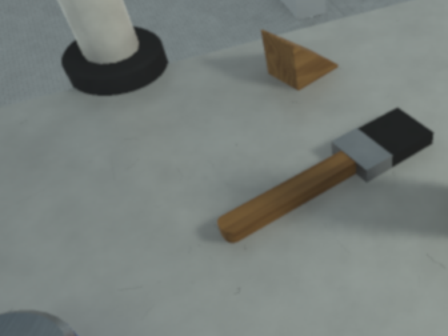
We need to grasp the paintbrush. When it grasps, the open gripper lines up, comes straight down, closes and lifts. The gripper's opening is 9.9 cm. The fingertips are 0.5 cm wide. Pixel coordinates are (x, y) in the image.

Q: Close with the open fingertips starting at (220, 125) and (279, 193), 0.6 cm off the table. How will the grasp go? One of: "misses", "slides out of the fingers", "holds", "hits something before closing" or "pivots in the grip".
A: hits something before closing
